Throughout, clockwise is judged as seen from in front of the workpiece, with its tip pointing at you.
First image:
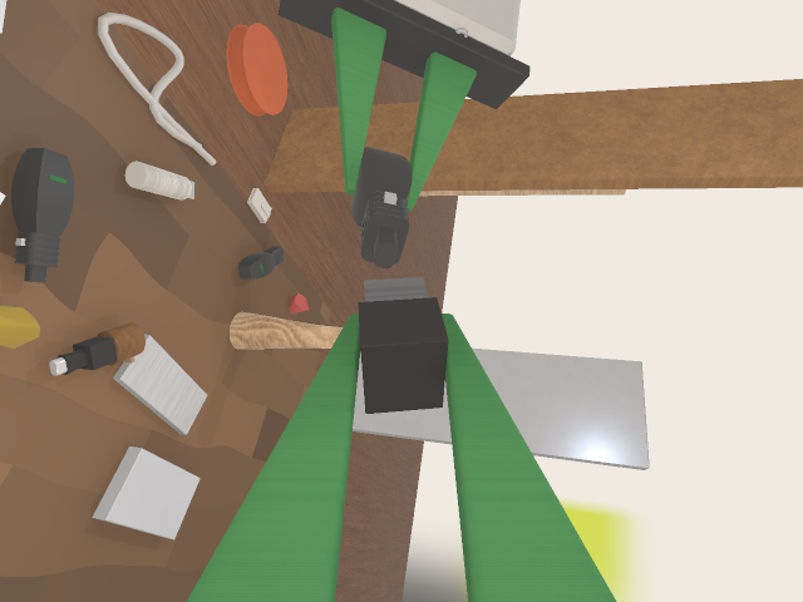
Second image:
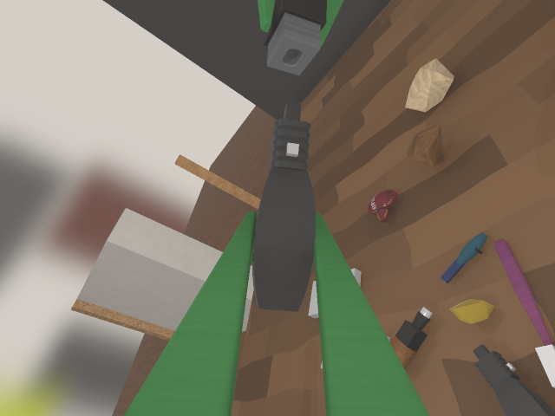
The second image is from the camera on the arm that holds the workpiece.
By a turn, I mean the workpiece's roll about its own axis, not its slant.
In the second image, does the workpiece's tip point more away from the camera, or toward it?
Away
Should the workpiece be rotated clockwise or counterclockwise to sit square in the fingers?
Clockwise
